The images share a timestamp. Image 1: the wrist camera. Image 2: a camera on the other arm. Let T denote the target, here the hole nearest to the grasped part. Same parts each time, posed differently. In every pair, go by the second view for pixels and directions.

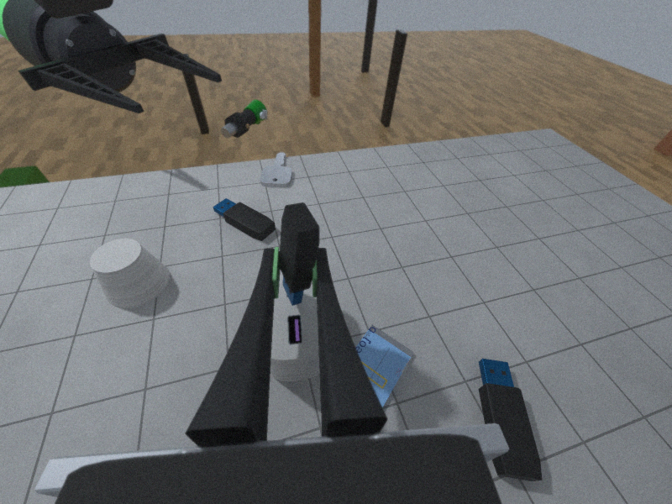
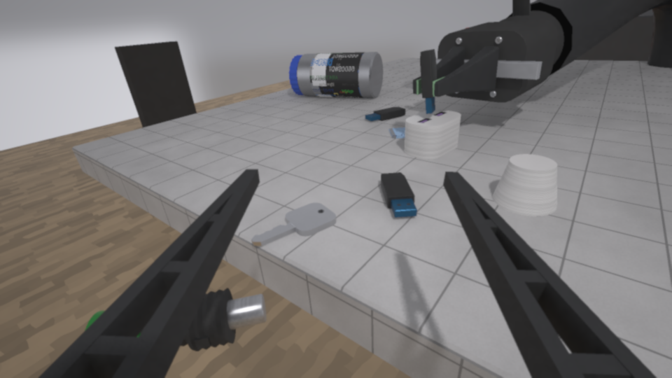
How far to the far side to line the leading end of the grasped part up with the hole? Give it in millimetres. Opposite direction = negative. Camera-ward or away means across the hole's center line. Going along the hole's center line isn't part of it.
-6.5
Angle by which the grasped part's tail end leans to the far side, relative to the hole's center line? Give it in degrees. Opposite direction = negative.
+3
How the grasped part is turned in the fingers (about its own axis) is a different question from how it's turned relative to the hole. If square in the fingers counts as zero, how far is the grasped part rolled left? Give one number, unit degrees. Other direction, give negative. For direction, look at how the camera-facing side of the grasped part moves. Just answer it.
-22

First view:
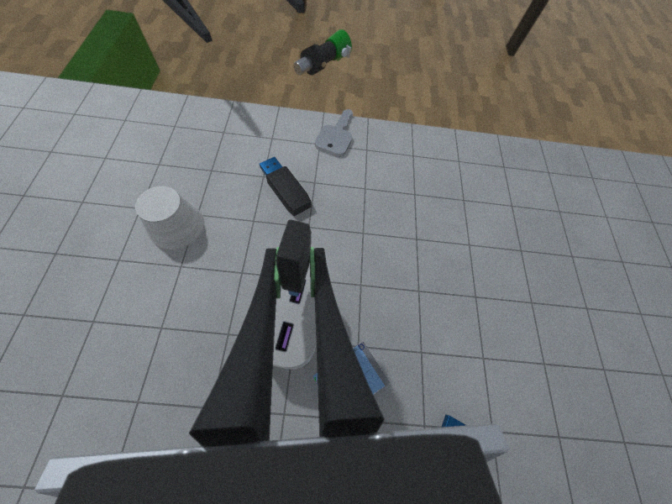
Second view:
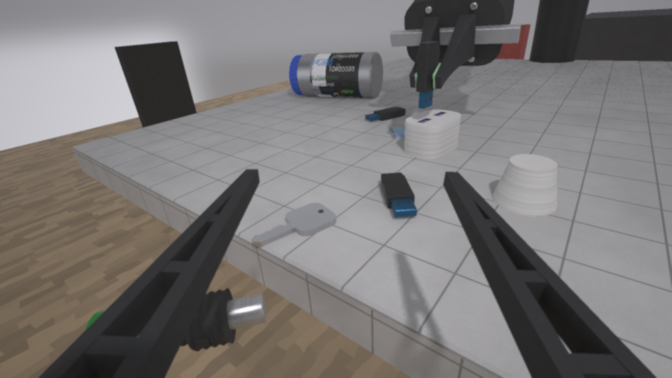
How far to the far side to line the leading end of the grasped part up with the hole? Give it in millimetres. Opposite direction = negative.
+0.2
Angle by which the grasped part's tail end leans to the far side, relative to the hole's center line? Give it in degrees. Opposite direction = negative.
0
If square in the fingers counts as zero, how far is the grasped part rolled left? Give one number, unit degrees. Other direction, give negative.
+16
